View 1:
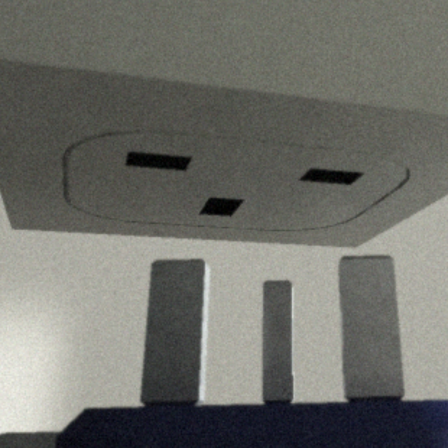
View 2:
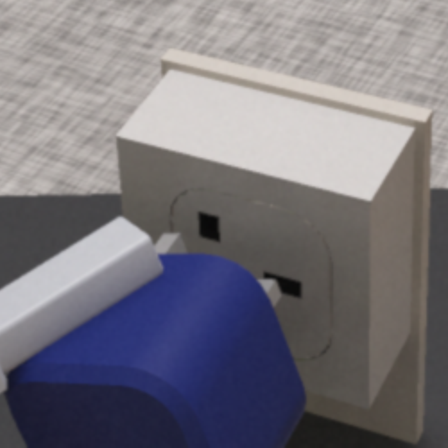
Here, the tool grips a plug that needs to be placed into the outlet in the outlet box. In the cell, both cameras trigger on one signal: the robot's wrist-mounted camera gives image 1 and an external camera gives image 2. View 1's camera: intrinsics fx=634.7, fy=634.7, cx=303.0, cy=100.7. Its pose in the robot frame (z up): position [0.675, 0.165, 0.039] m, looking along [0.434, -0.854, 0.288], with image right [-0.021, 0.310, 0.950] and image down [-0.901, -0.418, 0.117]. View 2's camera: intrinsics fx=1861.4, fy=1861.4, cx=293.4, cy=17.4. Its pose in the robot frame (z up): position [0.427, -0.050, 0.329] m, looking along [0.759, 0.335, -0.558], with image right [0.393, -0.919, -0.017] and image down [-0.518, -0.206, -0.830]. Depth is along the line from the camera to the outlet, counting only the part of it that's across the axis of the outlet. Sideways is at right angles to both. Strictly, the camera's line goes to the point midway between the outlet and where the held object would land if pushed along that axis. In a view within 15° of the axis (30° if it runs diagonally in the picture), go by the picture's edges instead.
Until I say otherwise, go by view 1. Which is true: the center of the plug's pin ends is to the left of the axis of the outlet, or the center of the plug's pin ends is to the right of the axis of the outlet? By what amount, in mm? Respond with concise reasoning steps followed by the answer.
Tip at (276, 274), outlet at (231, 192)
Gap along the axis ≈ 10.7 mm
Pushed straight in, it lands at (276, 197)
Its miss has a component of 44.4 px to the right
Scale that way ≈ 7.22 px/mm
Offset = 44.4 / 7.22 = 6.1 mm
=> right, 6.1 mm
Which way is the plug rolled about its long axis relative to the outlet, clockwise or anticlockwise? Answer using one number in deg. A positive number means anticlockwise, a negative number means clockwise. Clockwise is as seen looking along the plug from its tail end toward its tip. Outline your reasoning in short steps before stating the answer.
Across its tip, its midline runs from (170, 277) to (382, 272)
Matched to the outlet, that would run from (169, 270) to (373, 278)
So it's rolled about 18° anticlockwise
=> 18
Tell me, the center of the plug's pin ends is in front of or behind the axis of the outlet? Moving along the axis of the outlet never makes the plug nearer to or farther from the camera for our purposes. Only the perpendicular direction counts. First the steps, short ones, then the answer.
View 1: tip at (276, 274), outlet at (231, 192)
View 2: tip at (232, 285), outlet at (250, 276)
Let g be the gap along the axis, d the offset away from view 1's camera, and s the offset to the right in view 1
s ≈ 6.1 mm
In view 1 it looks 10.8 mm out along the axis: 0.95 g + 0.3 d - 0.01 s = 10.8
In view 2 it looks -2.2 mm across the axis (right is positive): 0.77 d - 0.64 s = -2.2
Solving: g = 10.7 mm, d = 2.2 mm
=> behind
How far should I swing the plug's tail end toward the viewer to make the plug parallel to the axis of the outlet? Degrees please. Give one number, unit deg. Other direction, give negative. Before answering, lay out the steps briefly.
If it were straight, the plug would be seen about 80° from end-on
It's seen about 80° from end-on
Its tail end leans 80 - 80 = 0°
=> 0
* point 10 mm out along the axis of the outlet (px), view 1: (229, 266)
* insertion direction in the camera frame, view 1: [-0.02, -0.90, 0.43]
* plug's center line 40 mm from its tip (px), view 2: (146, 414)
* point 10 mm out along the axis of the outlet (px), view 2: (231, 305)
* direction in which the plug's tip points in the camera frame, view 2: [0.39, -0.52, 0.76]
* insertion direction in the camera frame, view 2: [0.39, -0.52, 0.76]
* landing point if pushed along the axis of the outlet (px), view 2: (253, 254)
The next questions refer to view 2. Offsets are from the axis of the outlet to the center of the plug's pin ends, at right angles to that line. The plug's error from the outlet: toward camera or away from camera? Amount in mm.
Toward camera, 6.2 mm.
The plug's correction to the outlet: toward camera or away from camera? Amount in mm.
Away from camera, 6.2 mm.
